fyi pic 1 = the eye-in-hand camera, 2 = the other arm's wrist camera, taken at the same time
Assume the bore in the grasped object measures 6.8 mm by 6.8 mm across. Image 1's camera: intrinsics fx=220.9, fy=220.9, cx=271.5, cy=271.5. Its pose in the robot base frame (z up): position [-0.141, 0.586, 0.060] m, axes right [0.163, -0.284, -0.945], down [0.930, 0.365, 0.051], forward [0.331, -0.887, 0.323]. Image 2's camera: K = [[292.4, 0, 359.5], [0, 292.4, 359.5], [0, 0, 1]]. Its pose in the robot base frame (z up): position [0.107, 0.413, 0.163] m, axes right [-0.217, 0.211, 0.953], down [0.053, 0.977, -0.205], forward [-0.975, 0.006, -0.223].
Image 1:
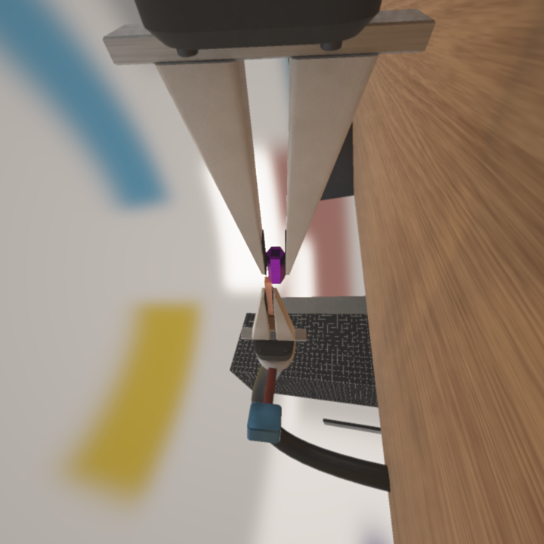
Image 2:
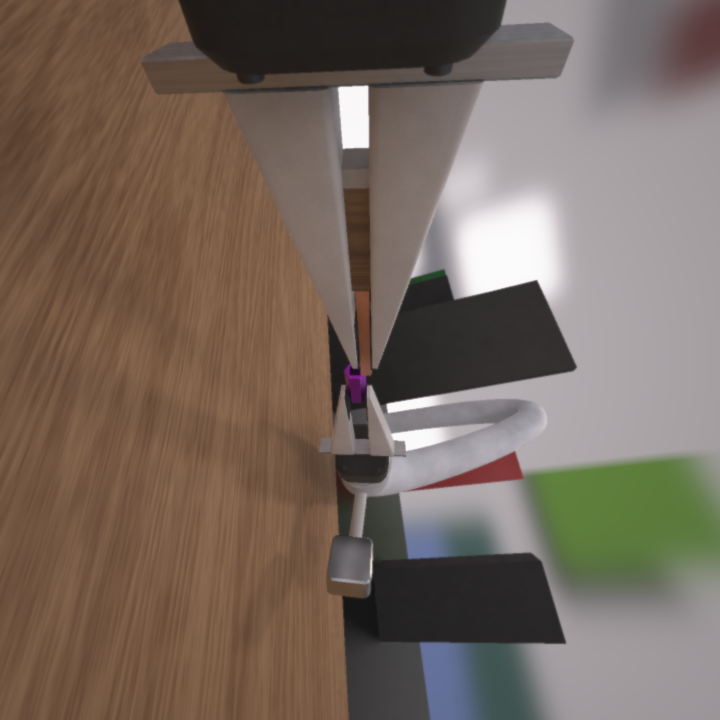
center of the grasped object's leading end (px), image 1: (276,278)
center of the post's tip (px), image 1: (267,278)
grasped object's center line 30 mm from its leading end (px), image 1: (275,256)
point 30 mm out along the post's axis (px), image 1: (265,257)
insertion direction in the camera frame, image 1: [0.04, 0.54, 0.84]
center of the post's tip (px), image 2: (366,372)
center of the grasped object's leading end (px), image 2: (354,370)
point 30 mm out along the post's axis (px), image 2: (367,393)
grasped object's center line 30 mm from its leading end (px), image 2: (357,392)
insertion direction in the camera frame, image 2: [-0.04, -0.56, -0.83]
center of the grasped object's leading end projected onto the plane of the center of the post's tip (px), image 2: (354,370)
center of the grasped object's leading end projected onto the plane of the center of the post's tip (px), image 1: (276,278)
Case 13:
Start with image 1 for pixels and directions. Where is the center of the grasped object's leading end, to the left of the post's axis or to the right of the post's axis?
right
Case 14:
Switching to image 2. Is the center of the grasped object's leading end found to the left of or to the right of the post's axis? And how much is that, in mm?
left, 7.2 mm
